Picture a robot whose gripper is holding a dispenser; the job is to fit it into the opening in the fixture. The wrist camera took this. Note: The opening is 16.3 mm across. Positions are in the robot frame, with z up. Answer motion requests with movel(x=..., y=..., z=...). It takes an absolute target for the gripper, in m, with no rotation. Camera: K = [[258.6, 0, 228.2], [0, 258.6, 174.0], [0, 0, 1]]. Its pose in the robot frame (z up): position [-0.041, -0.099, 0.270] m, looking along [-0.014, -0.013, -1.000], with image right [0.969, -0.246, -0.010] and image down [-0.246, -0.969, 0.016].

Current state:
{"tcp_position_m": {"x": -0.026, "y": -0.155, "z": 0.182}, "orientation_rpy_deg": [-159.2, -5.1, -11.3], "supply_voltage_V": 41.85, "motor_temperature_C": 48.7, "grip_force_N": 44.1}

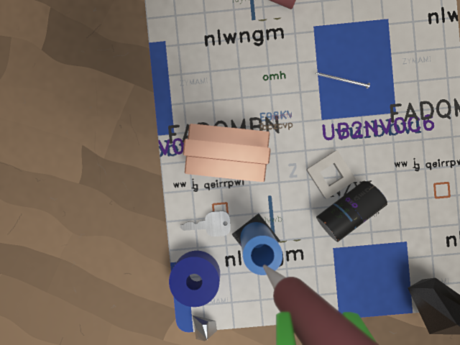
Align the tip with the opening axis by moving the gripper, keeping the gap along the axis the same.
movel(x=-0.025, y=-0.157, z=0.182)
